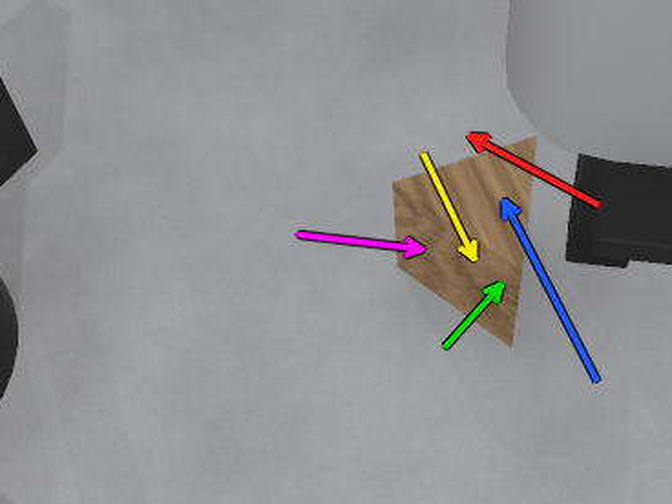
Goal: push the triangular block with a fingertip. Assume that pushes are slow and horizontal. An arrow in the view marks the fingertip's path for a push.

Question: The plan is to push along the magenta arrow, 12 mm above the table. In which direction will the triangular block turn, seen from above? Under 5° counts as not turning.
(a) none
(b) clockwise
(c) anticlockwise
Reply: a
